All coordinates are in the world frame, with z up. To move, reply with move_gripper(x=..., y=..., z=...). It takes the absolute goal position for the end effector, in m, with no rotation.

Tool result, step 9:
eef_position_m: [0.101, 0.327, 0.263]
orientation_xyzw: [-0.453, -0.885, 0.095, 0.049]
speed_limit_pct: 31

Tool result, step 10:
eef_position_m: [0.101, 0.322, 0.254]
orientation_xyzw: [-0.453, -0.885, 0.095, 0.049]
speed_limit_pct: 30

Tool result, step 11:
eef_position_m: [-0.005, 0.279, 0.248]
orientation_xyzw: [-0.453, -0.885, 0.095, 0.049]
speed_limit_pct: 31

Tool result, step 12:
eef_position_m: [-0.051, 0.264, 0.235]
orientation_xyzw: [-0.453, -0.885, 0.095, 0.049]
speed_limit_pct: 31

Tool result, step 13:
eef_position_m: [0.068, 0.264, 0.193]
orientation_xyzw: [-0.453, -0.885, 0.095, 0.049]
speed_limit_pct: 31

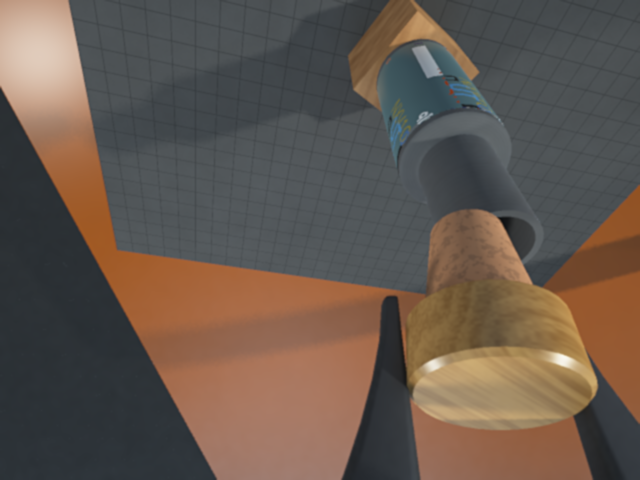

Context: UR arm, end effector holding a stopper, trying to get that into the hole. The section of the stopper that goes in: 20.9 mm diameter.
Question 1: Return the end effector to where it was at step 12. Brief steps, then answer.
Now at [0.068, 0.264, 0.193]
Move by [-0.119, 0.000, 0.042]
x: 0.068 - 0.119 = -0.051
y: 0.264 + 0.000 = 0.264
z: 0.193 + 0.042 = 0.235
=> move_gripper(x=-0.051, y=0.264, z=0.235)
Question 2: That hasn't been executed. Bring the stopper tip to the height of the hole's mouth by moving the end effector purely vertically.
move_gripper(x=0.068, y=0.264, z=0.185)
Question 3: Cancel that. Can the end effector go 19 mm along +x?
move_gripper(x=0.087, y=0.264, z=0.193)
